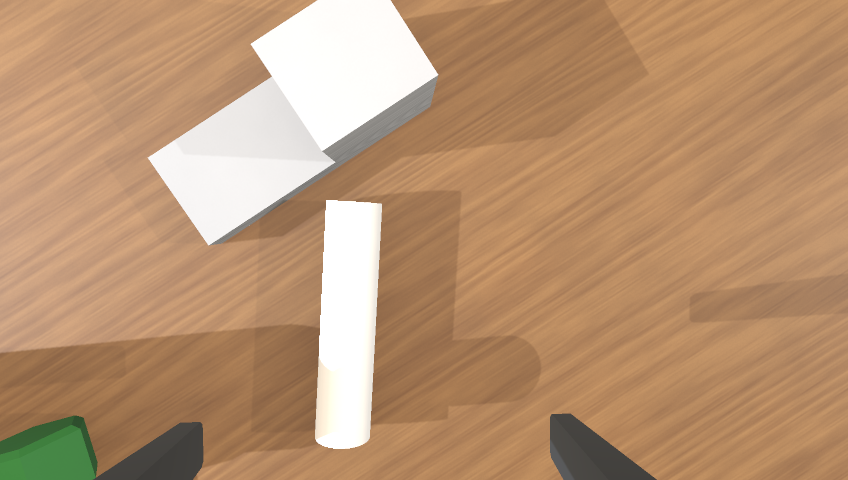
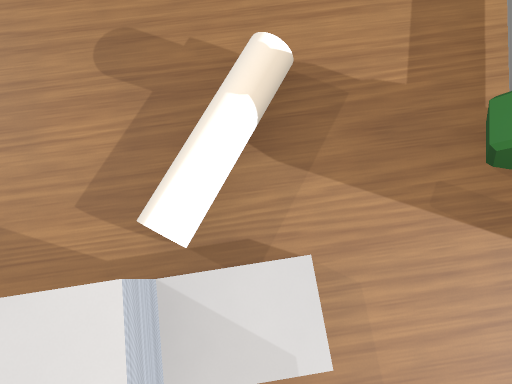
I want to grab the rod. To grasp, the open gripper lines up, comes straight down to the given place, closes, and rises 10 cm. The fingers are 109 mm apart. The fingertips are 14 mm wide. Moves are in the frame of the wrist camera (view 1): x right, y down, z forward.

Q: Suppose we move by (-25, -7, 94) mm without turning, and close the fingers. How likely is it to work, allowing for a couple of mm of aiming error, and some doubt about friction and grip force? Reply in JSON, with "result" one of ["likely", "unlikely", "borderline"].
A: {"result": "borderline"}
